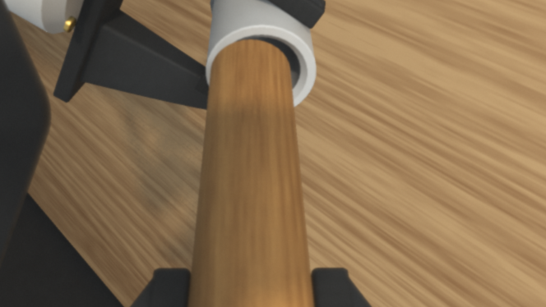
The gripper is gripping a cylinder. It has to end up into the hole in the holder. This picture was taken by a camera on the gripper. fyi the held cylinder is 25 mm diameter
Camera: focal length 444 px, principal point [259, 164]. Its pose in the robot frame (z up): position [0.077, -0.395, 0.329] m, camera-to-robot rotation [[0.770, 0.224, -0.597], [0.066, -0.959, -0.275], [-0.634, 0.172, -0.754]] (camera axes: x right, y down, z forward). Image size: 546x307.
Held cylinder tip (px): [250, 74]
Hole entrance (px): [261, 75]
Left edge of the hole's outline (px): [221, 76]
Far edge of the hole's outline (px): [261, 106]
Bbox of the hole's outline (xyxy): [221, 40, 301, 106]
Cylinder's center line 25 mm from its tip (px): [250, 129]
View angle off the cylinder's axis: 37°
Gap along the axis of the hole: 0.4 mm
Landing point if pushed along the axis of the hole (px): [250, 73]
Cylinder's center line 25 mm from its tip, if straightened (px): [250, 128]
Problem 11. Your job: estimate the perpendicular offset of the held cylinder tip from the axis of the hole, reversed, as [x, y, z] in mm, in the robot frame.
[2.3, -0.6, -2.6]
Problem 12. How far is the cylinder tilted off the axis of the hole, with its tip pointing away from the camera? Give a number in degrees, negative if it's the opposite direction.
-1
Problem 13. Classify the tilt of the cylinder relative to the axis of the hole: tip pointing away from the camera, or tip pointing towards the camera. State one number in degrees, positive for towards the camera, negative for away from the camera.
1
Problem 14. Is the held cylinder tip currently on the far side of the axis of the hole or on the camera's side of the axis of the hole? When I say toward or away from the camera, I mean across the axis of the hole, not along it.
Camera's side
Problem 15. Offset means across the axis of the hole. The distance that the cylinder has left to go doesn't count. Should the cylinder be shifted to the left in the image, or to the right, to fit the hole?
It should be shifted to the right.
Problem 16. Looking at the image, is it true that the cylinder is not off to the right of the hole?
Yes
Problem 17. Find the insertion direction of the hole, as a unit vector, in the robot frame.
[-0.58, 0.52, -0.63]
